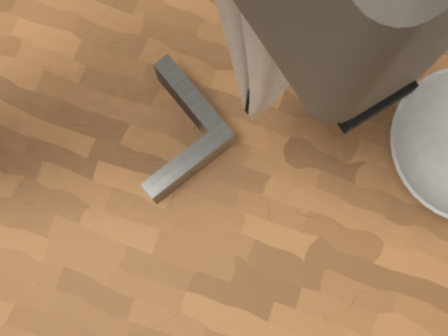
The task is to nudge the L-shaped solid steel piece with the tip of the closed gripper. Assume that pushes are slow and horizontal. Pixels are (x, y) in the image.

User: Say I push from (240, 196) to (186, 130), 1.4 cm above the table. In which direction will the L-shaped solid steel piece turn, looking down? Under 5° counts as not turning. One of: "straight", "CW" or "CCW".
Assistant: straight
